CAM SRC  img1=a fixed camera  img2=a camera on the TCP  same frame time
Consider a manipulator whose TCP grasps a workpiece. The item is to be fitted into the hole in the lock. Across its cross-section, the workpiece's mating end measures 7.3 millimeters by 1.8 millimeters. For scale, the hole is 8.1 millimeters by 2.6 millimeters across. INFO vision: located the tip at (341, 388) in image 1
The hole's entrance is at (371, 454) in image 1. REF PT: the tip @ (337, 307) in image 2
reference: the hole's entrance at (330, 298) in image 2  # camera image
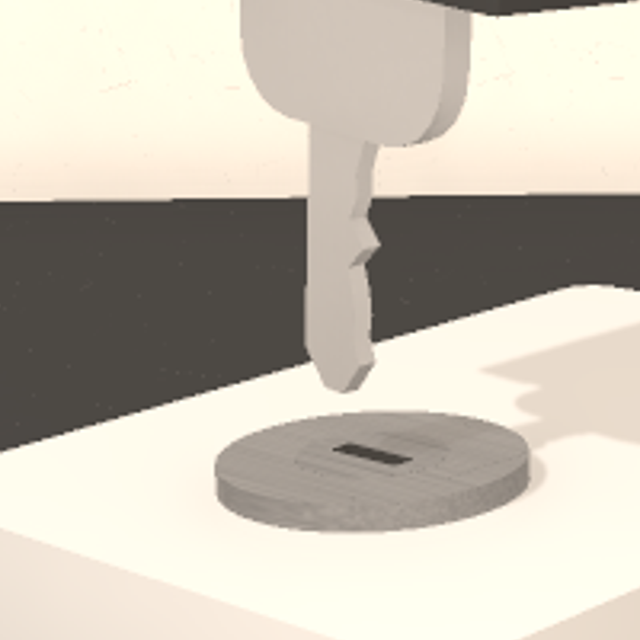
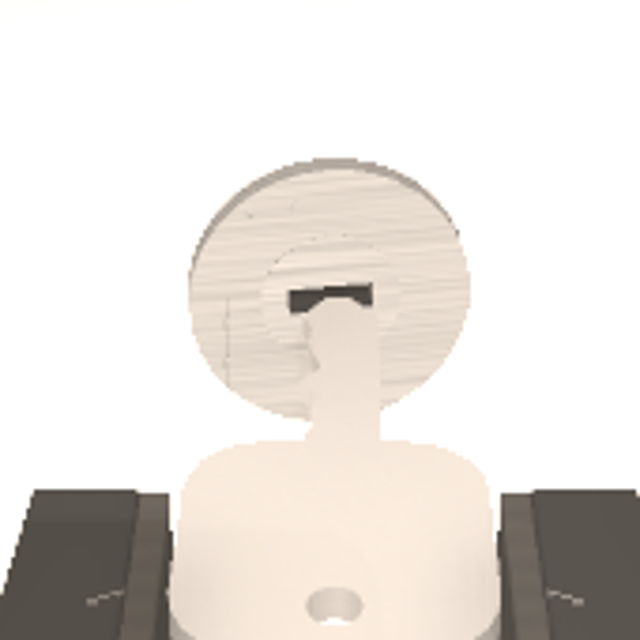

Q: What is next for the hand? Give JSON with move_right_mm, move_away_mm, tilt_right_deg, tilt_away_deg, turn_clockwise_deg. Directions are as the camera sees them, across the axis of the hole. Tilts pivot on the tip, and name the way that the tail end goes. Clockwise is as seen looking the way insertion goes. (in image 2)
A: {"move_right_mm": -0.5, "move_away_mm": 3.0, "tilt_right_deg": 6, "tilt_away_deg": 1, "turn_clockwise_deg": -2}

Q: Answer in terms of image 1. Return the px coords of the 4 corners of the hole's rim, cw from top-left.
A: (328, 450), (350, 442), (416, 459), (394, 466)

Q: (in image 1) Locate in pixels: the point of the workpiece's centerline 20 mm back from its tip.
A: (347, 152)

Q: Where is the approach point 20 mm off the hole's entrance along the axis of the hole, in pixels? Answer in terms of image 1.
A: (360, 223)

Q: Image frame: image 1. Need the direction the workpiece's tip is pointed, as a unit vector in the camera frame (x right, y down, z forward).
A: [-0.04, 0.90, 0.44]

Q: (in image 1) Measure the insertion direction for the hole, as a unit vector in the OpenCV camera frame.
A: [0.04, 0.93, 0.37]

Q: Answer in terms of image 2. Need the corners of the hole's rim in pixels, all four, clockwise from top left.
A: (288, 289), (372, 282), (373, 306), (289, 314)

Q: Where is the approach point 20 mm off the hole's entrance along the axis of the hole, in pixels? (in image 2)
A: (354, 423)

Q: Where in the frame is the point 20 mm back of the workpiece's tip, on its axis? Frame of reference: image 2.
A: (336, 441)

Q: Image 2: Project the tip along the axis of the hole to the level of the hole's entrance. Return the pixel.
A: (330, 269)

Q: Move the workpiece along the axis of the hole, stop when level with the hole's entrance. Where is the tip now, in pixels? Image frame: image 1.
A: (345, 463)
